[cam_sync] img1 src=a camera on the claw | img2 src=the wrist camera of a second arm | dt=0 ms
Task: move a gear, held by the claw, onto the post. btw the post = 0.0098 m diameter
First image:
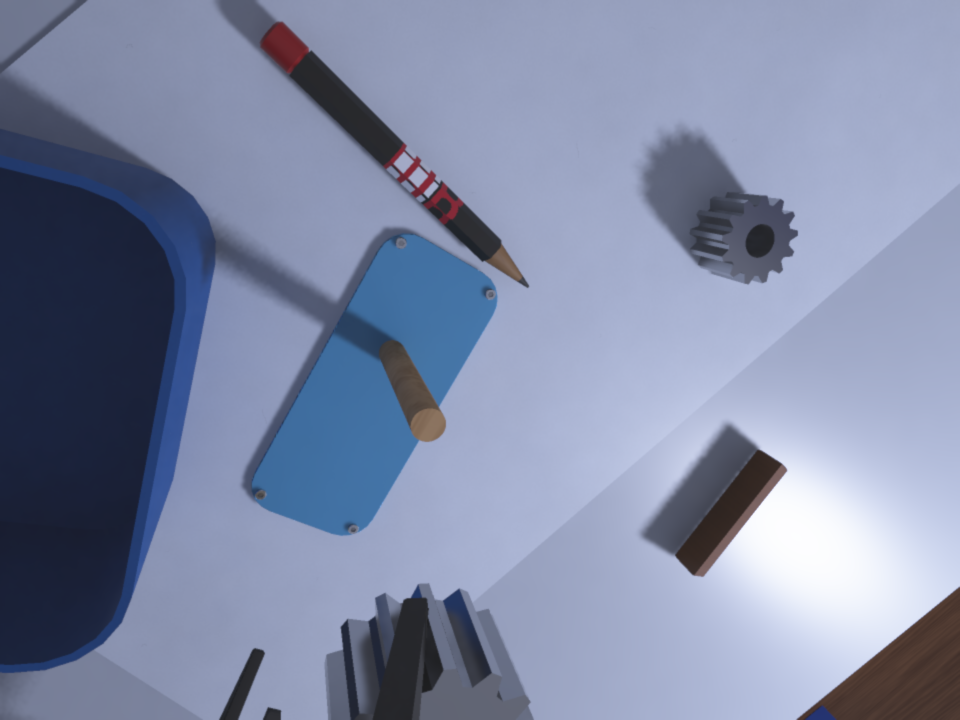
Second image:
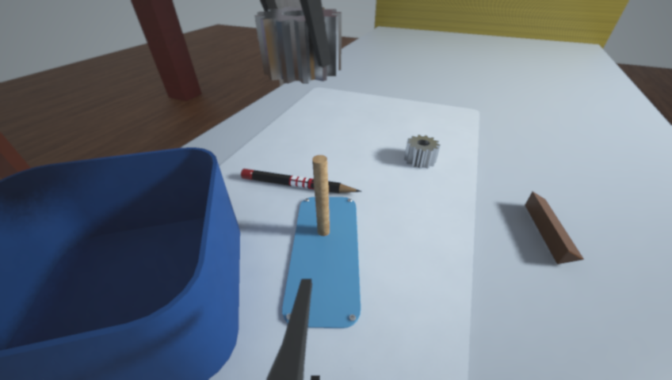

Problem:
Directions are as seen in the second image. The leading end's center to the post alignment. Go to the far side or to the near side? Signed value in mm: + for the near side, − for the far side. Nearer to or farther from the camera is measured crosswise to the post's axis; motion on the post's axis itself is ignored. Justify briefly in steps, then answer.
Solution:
The second image: leading end at (302, 70), post at (319, 158)
The first image: leading end at (414, 660), post at (428, 425)
Let g be the gap along the axis, d the offset away from the second image's camera, and s the offset to the right in the second image
s ≈ -5.7 mm
In the second image it looks 38.6 mm out along the axis: 0.83 g + 0.56 d + 0.01 s = 38.6
In the first image it looks 38.1 mm out along the axis: 0.43 g - 0.6 d + 0.67 s = 38.1
Solving: g = 63.2 mm, d = -24.6 mm
Final answer: -24.6
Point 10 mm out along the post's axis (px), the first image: (436, 440)
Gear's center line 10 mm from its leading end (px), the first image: (424, 700)
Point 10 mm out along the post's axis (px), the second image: (319, 145)
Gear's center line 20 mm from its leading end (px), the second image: (298, 17)
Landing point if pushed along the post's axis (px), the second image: (311, 183)
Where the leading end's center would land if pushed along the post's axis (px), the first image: (374, 497)
